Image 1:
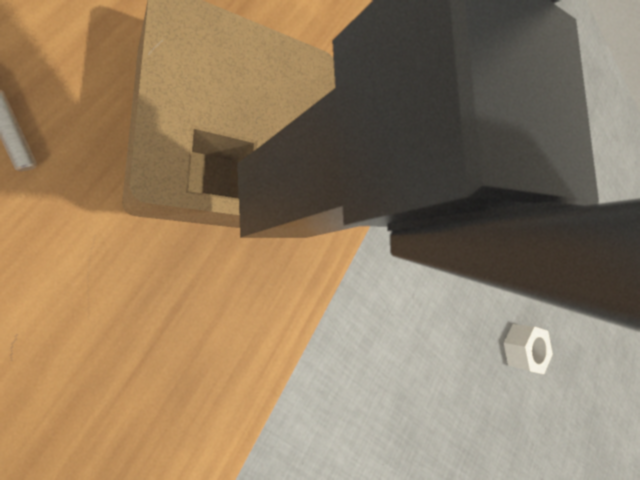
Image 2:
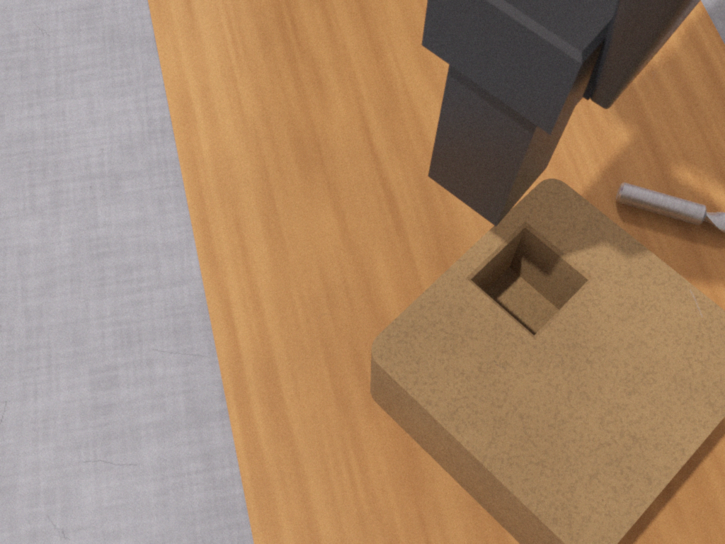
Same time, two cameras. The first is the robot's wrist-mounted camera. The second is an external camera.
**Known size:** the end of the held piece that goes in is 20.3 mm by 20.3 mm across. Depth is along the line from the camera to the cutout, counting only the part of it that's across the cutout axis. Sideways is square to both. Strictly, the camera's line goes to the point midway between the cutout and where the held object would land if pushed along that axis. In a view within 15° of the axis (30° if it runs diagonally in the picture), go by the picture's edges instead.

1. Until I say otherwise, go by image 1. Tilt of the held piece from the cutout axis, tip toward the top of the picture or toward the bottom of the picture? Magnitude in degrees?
1° down
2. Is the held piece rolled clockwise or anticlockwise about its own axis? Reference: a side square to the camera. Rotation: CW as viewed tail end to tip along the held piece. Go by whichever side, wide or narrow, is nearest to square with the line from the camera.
Clockwise
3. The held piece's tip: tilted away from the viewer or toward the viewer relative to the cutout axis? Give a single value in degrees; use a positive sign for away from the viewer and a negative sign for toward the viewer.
-3
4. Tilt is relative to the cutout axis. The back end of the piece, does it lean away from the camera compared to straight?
Yes
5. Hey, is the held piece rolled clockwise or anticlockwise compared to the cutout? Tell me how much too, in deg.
5° anticlockwise
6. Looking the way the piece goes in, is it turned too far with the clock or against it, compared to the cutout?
Against it
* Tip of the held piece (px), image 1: [272, 202]
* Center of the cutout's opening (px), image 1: [223, 165]
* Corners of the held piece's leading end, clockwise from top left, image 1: [237, 163], [302, 171], [305, 238], [240, 237]
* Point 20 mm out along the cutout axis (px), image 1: [241, 150]
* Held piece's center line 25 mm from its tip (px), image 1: [320, 181]
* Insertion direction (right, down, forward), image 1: [-0.52, 0.06, 0.85]
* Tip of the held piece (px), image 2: [487, 172]
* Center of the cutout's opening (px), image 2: [530, 278]
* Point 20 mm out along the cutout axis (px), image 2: [544, 247]
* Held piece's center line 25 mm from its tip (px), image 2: [505, 116]
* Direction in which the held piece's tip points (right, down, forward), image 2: [-0.01, 0.36, 0.93]
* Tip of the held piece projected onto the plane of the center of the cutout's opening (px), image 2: [468, 242]
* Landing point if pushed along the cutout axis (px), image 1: [230, 217]
